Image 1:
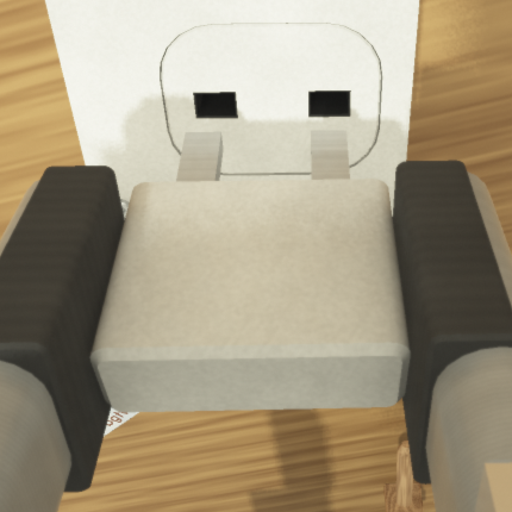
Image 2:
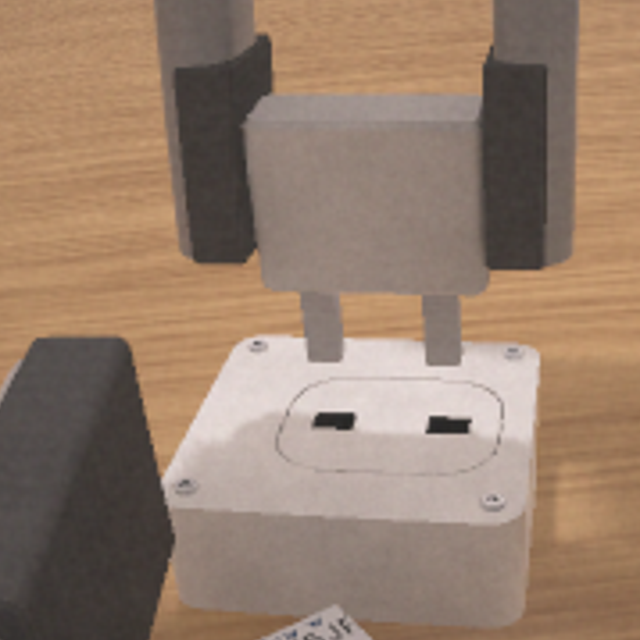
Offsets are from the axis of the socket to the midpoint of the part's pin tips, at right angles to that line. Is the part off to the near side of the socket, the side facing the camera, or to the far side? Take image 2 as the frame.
far
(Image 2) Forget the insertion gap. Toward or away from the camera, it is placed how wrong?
Too far away from the camera
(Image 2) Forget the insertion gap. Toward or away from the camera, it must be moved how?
Toward the camera
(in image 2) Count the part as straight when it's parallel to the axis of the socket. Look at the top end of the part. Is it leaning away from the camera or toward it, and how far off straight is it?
Toward the camera, 5.2 degrees
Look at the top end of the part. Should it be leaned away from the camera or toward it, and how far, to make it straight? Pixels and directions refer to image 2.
Away from the camera, 5.2 degrees
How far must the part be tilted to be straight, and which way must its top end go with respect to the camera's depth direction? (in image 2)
5.2 degrees, top end away from the camera
